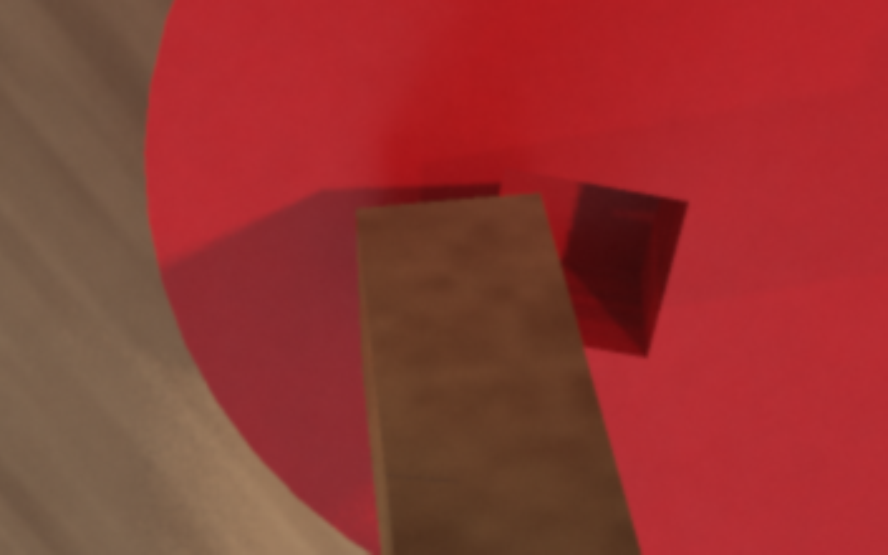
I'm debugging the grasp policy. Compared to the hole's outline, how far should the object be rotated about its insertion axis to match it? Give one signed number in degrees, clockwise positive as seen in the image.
12.1°

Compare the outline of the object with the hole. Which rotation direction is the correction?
Clockwise

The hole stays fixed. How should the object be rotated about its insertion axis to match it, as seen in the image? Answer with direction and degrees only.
clockwise 12.1 degrees

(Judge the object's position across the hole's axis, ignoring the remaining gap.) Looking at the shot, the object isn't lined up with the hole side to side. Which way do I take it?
Right

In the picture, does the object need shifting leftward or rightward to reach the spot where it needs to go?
It needs shifting rightward.

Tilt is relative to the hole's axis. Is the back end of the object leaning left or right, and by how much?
Right, 8.6°

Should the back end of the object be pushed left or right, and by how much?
Left, 8.6°

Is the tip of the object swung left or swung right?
It's swung left.
